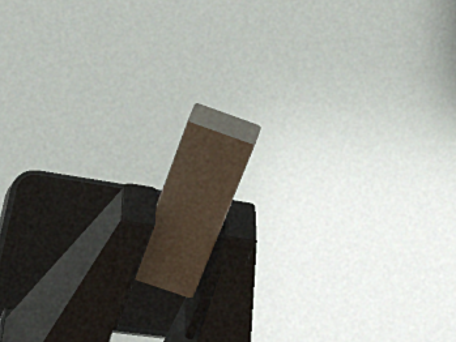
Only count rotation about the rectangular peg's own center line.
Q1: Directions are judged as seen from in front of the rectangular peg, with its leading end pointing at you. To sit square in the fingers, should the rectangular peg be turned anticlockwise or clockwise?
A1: anticlockwise
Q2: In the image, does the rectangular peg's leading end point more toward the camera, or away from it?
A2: toward
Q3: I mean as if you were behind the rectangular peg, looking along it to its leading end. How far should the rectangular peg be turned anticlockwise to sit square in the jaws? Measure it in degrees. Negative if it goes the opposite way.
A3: -15
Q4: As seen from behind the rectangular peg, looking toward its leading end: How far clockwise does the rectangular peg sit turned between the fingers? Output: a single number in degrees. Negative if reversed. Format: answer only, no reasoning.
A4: -15
